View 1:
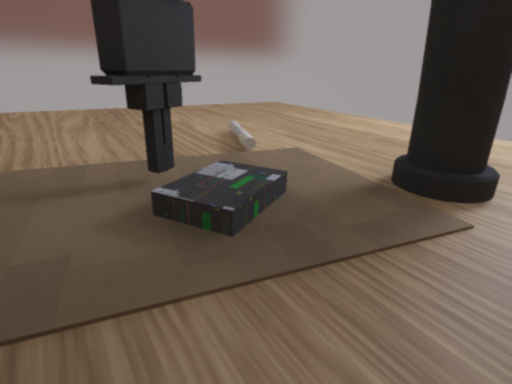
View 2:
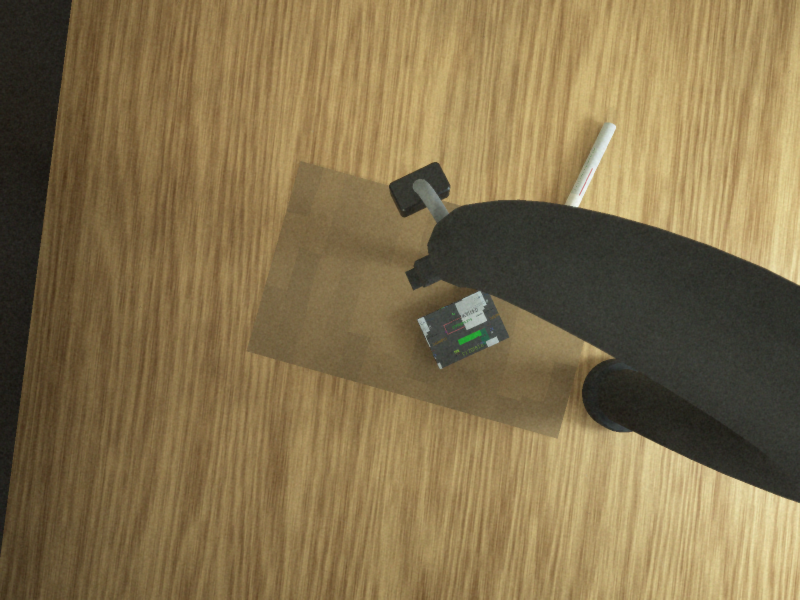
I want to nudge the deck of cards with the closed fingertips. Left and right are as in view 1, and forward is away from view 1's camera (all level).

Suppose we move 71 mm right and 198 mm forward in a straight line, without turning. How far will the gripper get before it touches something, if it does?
About 167 mm
